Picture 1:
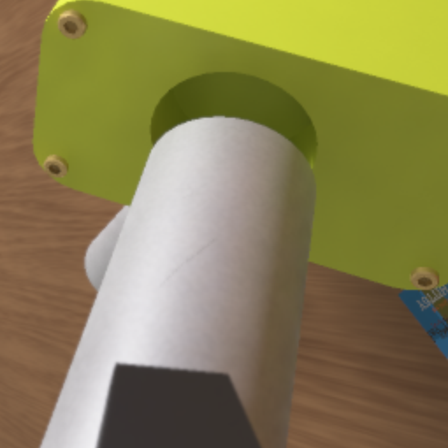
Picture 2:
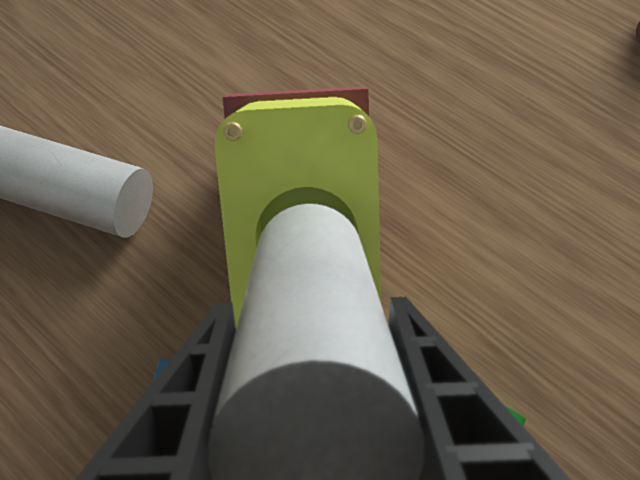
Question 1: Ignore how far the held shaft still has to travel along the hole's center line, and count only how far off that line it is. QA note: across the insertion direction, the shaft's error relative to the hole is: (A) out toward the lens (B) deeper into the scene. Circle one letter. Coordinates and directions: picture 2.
B
